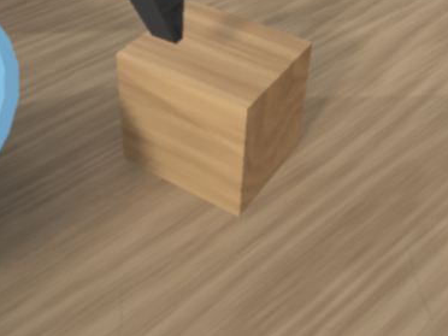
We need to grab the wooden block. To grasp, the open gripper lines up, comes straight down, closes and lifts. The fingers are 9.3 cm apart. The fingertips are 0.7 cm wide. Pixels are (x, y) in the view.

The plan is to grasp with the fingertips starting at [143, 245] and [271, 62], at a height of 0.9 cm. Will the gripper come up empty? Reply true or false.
false
